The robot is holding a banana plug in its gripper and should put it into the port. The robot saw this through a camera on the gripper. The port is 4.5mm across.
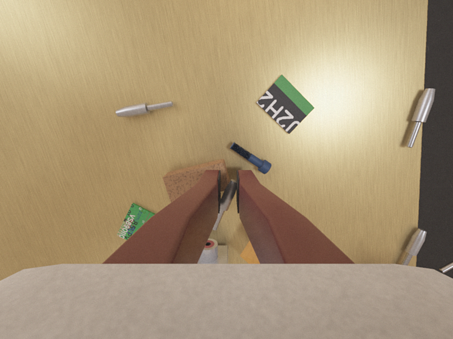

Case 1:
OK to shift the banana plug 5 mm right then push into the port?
Not yet. That move goes the wrong way. Tilt the banana plug's back end 21 deg left and 3 deg away from the camera, pivoting on its tip. Move the banana plug 5 mm left. Then push it straight in.
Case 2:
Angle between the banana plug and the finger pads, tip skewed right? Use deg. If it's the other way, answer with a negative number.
-22
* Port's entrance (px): [207, 244]
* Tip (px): [213, 229]
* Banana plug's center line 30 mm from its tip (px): [229, 192]
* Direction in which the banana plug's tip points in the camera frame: [-0.37, 0.90, 0.25]
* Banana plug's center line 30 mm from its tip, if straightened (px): [213, 189]
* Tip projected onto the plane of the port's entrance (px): [214, 243]
